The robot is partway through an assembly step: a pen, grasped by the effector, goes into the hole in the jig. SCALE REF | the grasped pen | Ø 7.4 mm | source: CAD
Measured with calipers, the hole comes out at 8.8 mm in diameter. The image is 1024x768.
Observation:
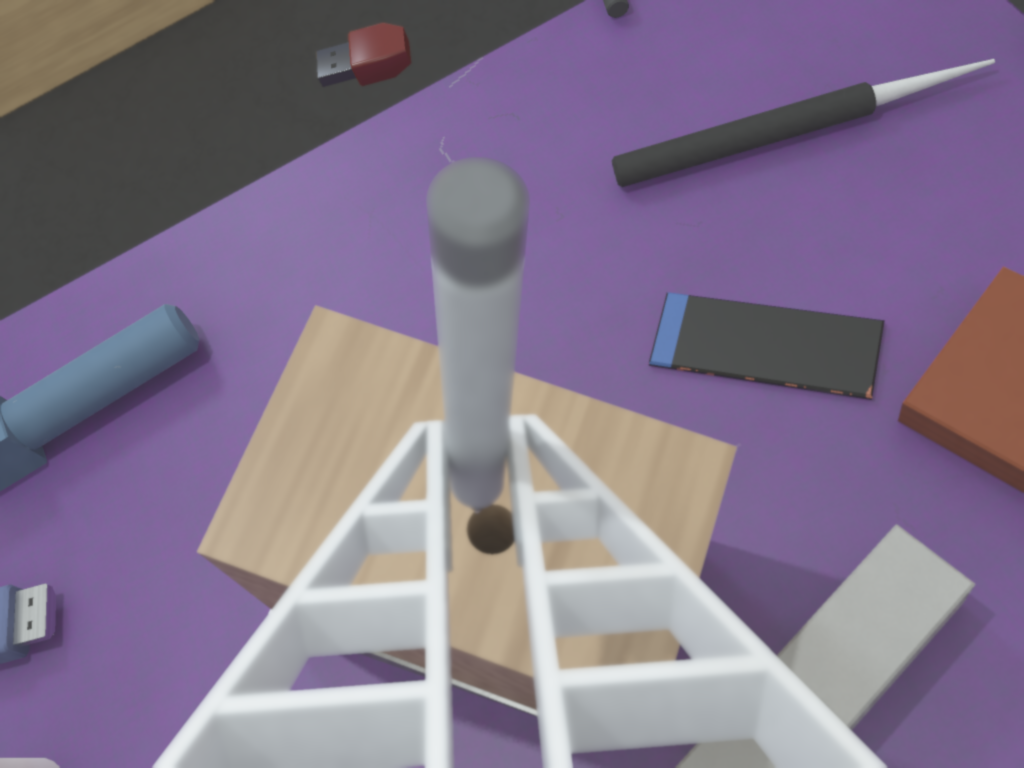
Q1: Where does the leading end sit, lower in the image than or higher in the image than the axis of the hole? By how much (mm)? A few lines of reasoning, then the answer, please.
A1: Leading end at (477, 510), hole at (492, 529)
Gap along the axis ≈ 20.0 mm
Pushed straight in, it lands at (479, 540)
Its miss has a component of 11.1 px down in the image
Scale that way ≈ 5.78 px/mm
Offset = 11.1 / 5.78 = 1.9 mm
Final answer: Lower, 1.9 mm
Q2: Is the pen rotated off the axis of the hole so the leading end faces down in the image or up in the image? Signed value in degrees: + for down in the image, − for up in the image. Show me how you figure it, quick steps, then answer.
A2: Leading end at (477, 510)
50 mm back along its center line: (477, 386)
If it were straight, that would be at (467, 389)
The difference has a component of 3.0 px up in the image
At about 8.82 px/mm, that's 3.0 / 8.82 = 0.3 mm
Its tail end leans asin(0.3 / 50) = 0° that way
Final answer: 0
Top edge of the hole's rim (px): (492, 504)
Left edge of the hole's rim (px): (466, 529)
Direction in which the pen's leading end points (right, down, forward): [-0.03, 0.38, 0.93]
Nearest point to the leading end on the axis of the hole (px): (491, 498)
